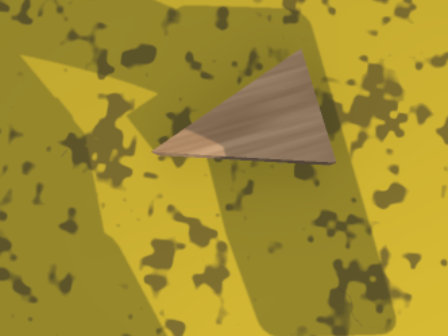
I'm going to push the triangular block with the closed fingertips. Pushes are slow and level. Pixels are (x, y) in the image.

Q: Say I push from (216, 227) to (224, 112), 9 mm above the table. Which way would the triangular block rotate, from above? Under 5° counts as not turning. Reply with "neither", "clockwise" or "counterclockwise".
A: clockwise
